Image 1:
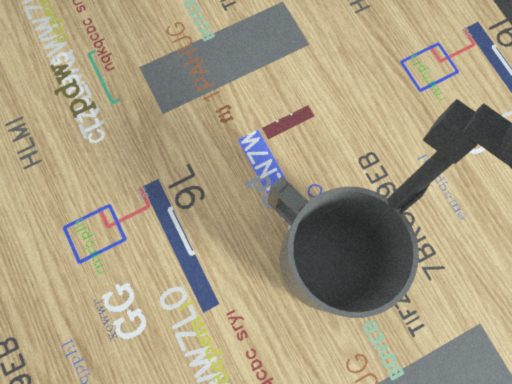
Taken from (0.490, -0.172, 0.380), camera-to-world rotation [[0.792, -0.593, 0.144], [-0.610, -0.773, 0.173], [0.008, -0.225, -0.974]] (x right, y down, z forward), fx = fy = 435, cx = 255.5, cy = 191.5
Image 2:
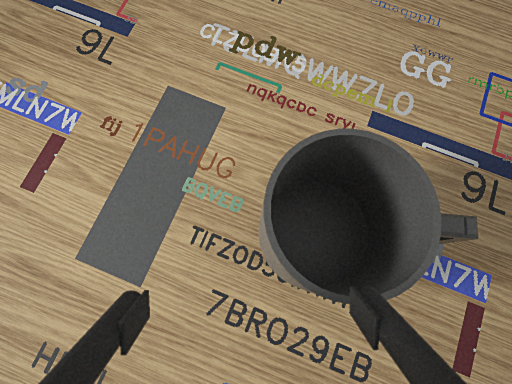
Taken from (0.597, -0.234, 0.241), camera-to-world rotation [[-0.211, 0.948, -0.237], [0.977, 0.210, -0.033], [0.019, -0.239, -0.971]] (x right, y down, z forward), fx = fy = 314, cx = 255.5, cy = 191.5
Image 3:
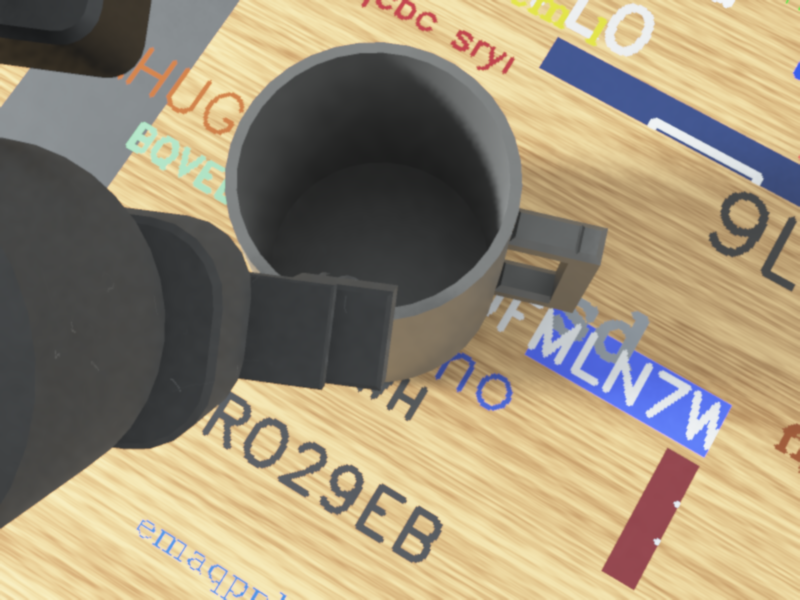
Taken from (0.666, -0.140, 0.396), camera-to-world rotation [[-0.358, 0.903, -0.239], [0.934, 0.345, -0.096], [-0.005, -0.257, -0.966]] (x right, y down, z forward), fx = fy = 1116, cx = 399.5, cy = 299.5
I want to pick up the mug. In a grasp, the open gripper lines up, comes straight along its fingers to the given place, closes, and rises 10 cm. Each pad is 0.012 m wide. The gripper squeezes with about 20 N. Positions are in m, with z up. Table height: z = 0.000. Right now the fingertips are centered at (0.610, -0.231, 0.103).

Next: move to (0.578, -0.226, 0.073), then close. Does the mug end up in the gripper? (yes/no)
yes

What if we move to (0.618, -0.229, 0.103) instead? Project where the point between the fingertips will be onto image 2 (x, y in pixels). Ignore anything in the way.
(250, 325)
